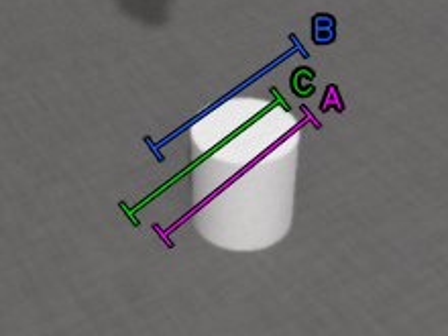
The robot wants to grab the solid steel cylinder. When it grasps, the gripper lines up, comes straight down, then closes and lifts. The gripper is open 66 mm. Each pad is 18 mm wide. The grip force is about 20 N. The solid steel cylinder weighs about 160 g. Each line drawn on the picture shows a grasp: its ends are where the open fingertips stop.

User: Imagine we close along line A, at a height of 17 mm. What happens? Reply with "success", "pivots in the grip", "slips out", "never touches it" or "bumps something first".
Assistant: success
